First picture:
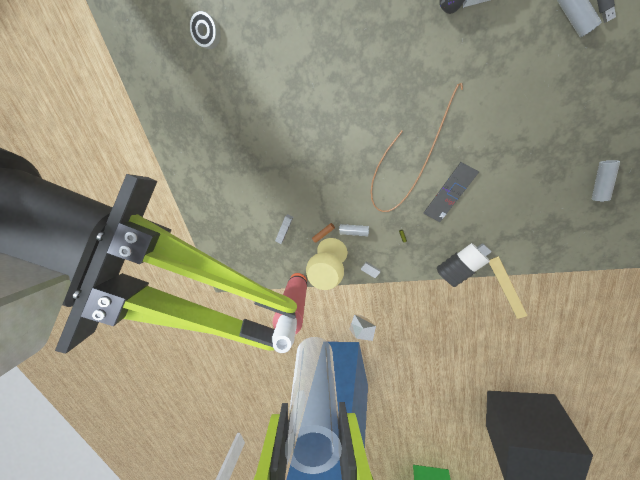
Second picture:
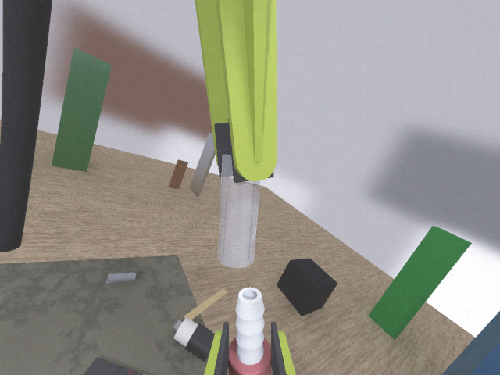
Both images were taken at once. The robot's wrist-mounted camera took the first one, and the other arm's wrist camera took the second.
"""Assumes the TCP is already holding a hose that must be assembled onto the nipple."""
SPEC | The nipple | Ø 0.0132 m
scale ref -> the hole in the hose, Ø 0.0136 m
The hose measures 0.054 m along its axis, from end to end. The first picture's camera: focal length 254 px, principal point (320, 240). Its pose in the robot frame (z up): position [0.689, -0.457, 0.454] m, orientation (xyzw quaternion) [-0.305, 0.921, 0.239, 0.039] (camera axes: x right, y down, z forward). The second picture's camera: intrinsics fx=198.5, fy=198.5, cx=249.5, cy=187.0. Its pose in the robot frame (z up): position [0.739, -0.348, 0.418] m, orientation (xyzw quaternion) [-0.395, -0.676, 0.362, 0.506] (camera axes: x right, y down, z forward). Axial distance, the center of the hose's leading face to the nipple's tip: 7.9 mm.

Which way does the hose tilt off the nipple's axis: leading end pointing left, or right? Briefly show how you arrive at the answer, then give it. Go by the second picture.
Leading end at (236, 258)
30 mm back along its center line: (239, 203)
If it were straight, that would be at (235, 203)
The difference has a component of 4.0 px right
At about 1.99 px/mm, that's 4.0 / 1.99 = 2.0 mm
Its rear end leans asin(2.0 / 30) = 4° that way, so its leading end points left
Final answer: Left

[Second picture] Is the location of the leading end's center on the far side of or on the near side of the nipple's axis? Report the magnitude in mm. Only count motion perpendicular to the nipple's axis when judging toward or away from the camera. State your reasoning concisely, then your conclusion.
The second picture: leading end at (236, 258), nipple at (250, 294)
The first picture: leading end at (314, 352), nipple at (281, 344)
Let g be the gap along the axis, d the offset away from the second picture's camera, and s the offset to the right in the second picture
s ≈ -6.6 mm
In the second picture it looks 16.9 mm out along the axis: 0.78 g + 0.62 d + 0.03 s = 16.9
In the first picture it looks 18.4 mm across the axis (right is positive): 0.99 d - 0.15 s = 18.4
Solving: g = 7.9 mm, d = 17.6 mm
Final answer: 17.6 mm to the far side
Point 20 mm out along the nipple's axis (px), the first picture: (276, 364)
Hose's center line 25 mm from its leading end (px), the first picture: (314, 386)
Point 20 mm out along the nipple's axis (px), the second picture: (250, 253)
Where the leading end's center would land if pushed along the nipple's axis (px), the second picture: (236, 272)
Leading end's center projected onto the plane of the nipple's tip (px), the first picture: (314, 345)

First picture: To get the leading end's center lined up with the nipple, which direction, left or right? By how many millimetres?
18.7 mm left

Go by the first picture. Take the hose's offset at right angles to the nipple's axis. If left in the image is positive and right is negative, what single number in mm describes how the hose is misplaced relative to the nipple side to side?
-18.7 mm
